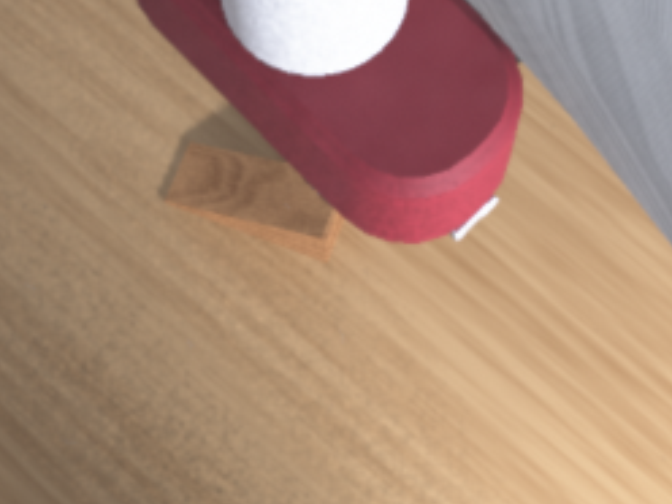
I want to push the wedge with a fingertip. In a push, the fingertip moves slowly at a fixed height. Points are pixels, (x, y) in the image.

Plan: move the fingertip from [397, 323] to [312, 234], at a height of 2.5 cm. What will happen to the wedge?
It slides along with almost no turn.
